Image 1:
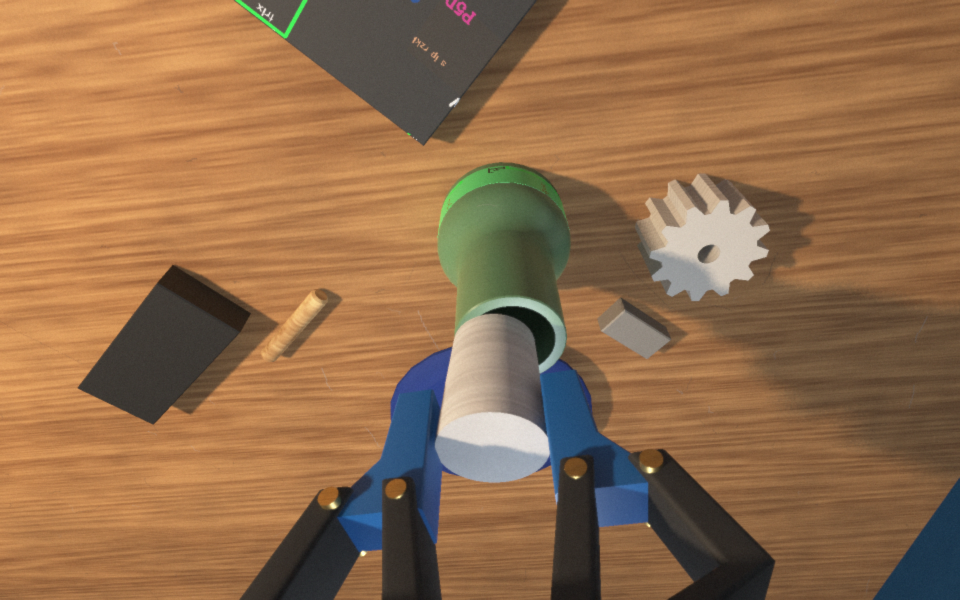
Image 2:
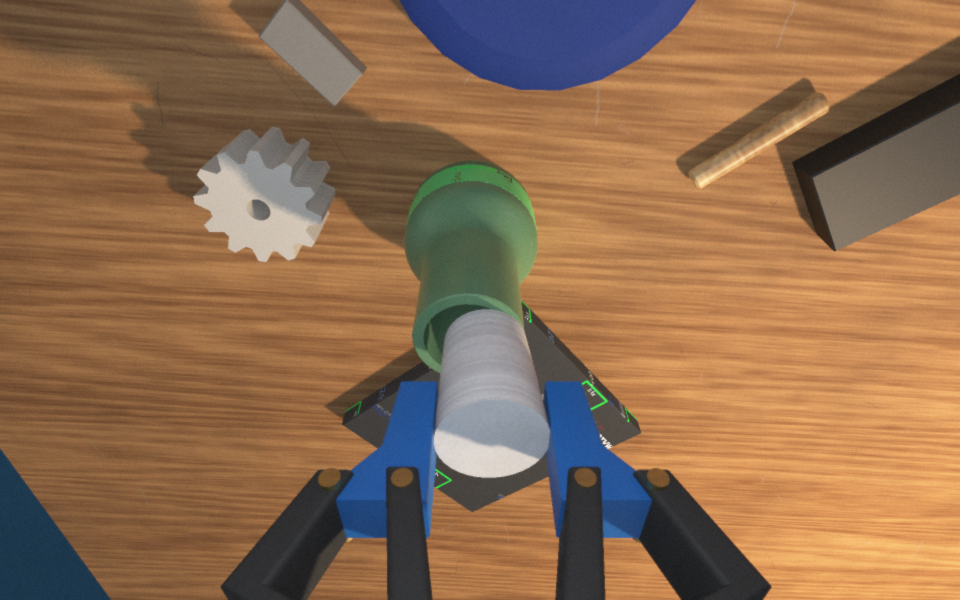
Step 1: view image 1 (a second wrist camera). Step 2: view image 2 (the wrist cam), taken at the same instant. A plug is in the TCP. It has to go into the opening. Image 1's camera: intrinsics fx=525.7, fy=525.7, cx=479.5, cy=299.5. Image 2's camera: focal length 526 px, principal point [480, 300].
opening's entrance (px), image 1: [510, 341]
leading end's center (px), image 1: [494, 345]
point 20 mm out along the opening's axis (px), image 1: [514, 390]
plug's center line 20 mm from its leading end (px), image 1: [493, 395]
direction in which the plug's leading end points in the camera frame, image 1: [0.03, -0.62, 0.78]
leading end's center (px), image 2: [485, 342]
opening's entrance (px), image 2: [468, 340]
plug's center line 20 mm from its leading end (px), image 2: [488, 389]
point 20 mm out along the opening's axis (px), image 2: [467, 388]
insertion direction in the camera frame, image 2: [0.00, -0.60, 0.80]
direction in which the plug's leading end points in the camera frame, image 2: [-0.04, -0.58, 0.82]
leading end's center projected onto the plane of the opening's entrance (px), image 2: [485, 340]
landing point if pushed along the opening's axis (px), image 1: [494, 343]

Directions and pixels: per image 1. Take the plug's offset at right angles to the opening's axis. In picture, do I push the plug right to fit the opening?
Yes

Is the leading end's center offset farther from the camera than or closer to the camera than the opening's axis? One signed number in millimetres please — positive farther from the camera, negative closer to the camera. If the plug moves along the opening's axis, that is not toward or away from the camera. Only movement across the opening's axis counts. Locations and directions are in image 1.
+0.4

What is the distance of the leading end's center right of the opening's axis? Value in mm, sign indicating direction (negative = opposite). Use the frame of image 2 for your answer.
+5.0

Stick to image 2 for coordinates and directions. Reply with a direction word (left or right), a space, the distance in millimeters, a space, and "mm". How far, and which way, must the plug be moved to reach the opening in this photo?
left 5.0 mm
